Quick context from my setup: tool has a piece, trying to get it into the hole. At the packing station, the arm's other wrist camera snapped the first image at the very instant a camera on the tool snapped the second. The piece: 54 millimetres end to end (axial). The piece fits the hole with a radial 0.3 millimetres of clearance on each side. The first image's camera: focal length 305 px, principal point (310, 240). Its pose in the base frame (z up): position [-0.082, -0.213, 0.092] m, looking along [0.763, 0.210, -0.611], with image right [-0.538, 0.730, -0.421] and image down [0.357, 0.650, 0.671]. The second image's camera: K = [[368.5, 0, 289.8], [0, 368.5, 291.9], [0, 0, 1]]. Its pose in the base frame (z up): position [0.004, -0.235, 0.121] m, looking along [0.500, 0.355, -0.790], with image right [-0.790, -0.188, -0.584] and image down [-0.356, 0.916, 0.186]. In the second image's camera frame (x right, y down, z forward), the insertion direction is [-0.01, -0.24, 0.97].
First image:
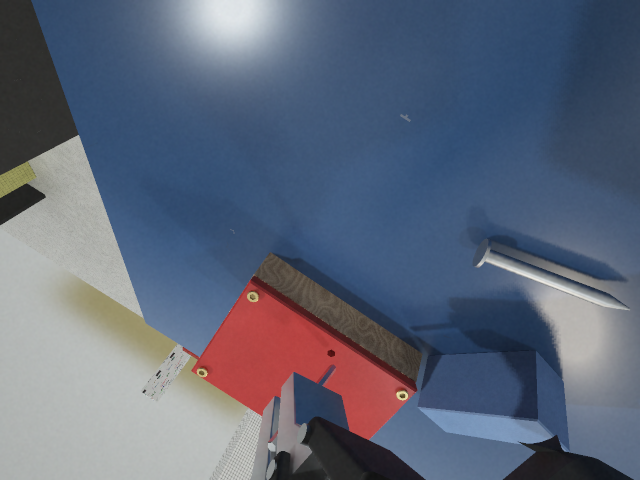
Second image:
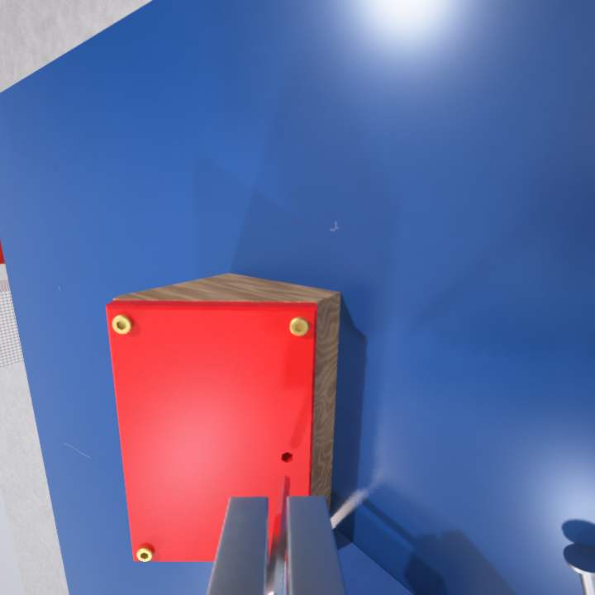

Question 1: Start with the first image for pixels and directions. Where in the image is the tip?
(333, 367)

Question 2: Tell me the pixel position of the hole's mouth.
(331, 353)

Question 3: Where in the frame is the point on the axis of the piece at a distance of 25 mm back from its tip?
(310, 396)

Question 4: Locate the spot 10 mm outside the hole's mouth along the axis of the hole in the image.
(330, 366)

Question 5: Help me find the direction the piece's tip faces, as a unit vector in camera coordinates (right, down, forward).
[0.42, -0.08, 0.90]

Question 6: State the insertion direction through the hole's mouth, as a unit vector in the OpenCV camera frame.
[0.12, -0.25, 0.96]

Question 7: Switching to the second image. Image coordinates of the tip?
(285, 480)

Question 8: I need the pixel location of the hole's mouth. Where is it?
(287, 457)

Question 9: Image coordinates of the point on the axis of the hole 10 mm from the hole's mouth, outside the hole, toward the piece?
(287, 478)

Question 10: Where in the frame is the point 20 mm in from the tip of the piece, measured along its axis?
(282, 510)

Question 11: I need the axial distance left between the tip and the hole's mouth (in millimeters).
8

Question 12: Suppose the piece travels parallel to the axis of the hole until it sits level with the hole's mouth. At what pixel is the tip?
(285, 462)

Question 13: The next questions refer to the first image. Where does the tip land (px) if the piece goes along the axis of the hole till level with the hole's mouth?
(333, 356)

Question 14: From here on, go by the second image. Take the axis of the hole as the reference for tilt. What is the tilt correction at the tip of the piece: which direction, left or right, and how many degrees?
Left, 2.2°

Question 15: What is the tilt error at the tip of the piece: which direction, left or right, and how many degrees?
Right, 2.2°

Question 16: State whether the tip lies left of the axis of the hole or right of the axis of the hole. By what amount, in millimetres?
1 mm left

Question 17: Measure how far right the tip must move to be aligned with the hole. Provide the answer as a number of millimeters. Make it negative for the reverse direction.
1

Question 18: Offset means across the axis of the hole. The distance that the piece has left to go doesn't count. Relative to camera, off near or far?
Far

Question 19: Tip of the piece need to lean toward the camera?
Yes

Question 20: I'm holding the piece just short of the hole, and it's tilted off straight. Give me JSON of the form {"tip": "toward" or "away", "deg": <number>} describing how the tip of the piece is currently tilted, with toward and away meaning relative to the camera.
{"tip": "away", "deg": 19.9}
